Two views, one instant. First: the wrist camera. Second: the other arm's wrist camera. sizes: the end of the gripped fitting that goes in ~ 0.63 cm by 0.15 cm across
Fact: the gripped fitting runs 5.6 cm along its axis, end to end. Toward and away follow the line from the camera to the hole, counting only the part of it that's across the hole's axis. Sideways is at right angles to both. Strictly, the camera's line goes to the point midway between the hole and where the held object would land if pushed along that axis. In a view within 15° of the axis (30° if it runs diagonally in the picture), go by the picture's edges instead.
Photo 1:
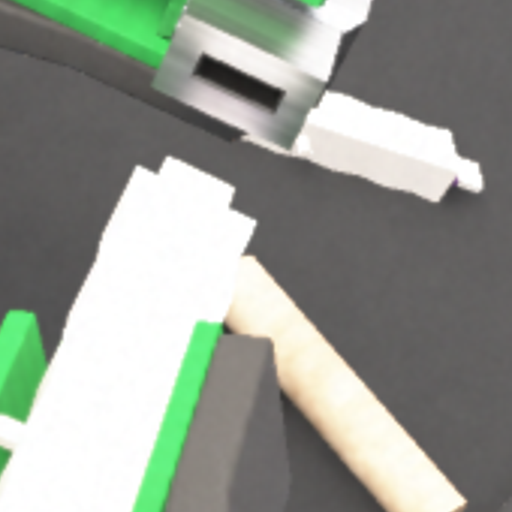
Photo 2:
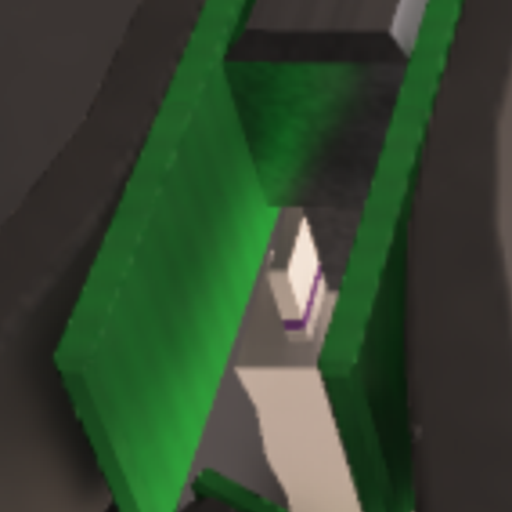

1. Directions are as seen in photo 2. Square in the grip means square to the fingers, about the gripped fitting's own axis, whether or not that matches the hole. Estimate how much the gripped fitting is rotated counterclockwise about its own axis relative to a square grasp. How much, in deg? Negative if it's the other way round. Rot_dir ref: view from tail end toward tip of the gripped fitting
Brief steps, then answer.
Across its tip, its midline runs from x=277, y=237 to x=298, y=237
Square in the fingers, that would run from x=280, y=233 to x=295, y=241
So it's rolled about 29° clockwise
Answer: -29

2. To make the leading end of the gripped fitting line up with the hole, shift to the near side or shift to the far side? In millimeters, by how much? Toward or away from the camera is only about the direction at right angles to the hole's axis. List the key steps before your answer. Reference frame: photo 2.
Photo 2: tip at x=288, y=237, hole at x=409, y=216
Photo 1: tip at x=198, y=177, hole at x=238, y=84
Let g be the gap along the axis, d the offset away from photo 2's camera, and s the offset to the right in photo 2
s ≈ -8.2 mm
In photo 2 it looks -0.8 mm out along the axis: 0.69 g - 0.73 d - 0.03 s = -0.8
In photo 1 it looks 9.0 mm out along the axis: 0.56 g + 0.4 d - 0.72 s = 9.0
Solving: g = 2.7 mm, d = 4.0 mm
Answer: near side, 4.0 mm

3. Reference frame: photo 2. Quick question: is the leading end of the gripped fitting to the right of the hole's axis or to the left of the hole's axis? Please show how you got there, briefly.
Tip at x=288, y=237, hole at x=409, y=216
Gap along the axis ≈ 2.7 mm
Pushed straight in, it lands at x=280, y=212
Its miss has a component of 123.7 px left
Scale that way ≈ 15.08 px/mm
Offset = 123.7 / 15.08 = 8.2 mm
Answer: left

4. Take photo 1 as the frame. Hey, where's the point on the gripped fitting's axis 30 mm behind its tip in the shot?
x=114, y=402

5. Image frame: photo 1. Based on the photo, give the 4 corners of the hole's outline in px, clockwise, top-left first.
x=204, y=56, x=281, y=92, x=271, y=112, x=194, y=76

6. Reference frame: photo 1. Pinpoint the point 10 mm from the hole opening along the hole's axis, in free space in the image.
x=214, y=148

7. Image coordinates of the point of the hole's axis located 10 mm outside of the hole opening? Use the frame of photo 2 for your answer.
x=433, y=309

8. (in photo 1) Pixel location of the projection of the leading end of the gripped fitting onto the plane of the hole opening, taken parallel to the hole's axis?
x=204, y=161
